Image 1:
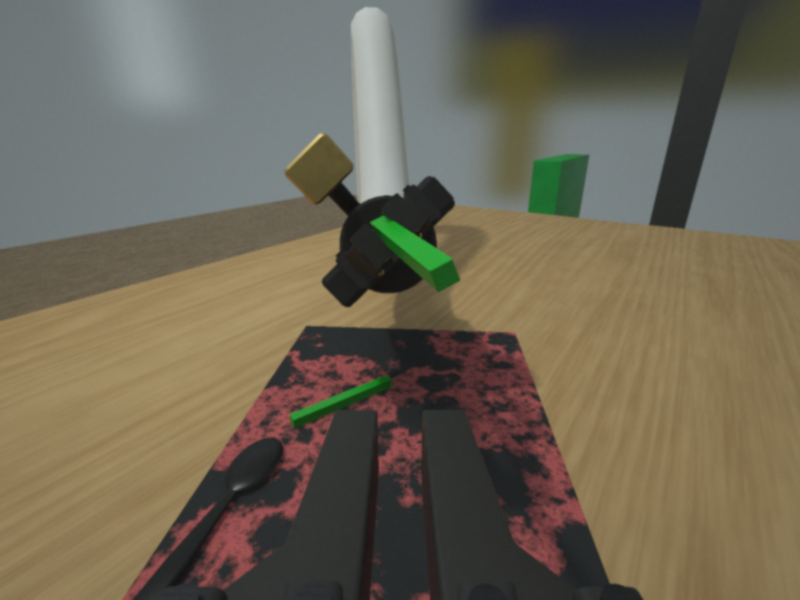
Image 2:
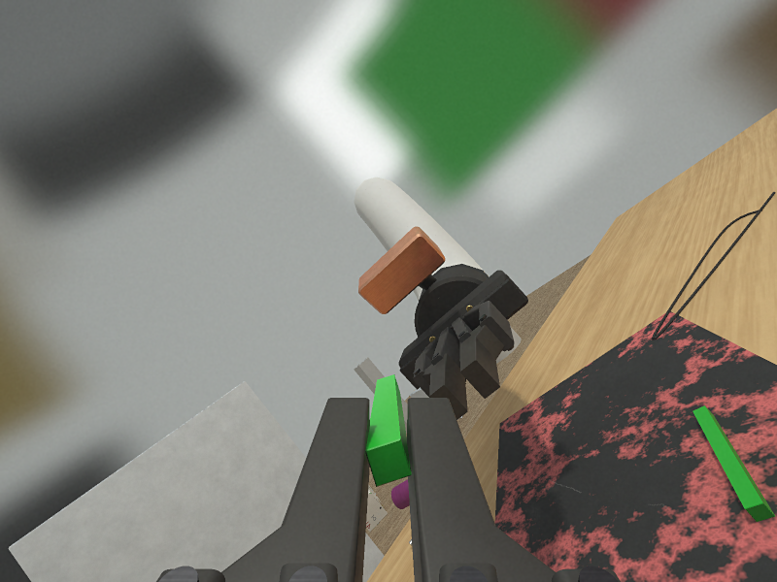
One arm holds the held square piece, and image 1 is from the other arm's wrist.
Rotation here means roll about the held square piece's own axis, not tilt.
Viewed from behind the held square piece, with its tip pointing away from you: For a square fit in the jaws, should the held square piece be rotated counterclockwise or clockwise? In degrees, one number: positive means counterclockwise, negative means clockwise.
-18
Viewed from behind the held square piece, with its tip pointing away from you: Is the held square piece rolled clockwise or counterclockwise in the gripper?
Counterclockwise
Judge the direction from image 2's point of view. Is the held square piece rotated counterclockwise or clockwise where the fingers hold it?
Counterclockwise
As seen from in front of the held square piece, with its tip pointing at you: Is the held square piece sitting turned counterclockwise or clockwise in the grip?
Clockwise
